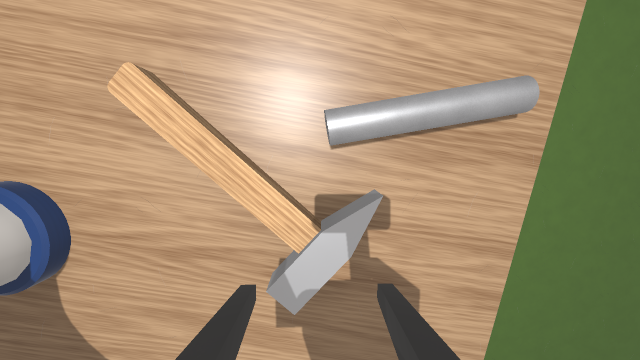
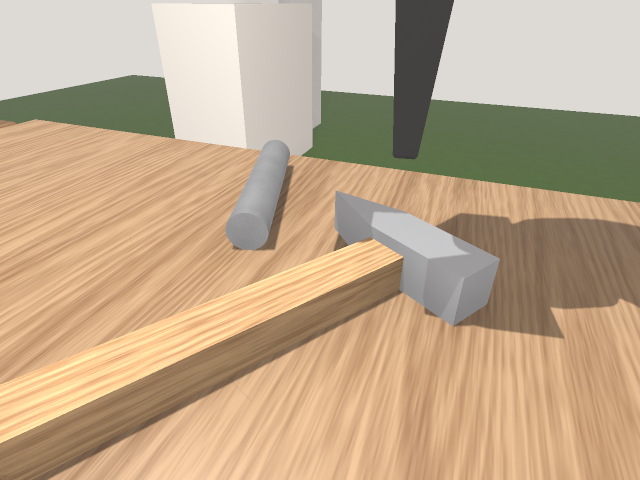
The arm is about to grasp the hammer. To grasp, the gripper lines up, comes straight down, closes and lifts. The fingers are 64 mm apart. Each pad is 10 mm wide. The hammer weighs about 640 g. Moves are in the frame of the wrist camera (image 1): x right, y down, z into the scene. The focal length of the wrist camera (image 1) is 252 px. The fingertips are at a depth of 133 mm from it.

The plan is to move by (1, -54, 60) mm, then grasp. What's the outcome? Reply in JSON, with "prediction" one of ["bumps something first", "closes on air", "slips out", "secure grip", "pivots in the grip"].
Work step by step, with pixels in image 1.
Open fingertips: (276, 186) and (360, 186)
Their height above the table: 17 mm
Way in: a finger hits the hammer at (268, 192).
Answer: {"prediction": "bumps something first"}

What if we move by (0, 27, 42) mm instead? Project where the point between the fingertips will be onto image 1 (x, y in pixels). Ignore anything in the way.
(317, 302)

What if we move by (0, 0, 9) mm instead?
(317, 283)
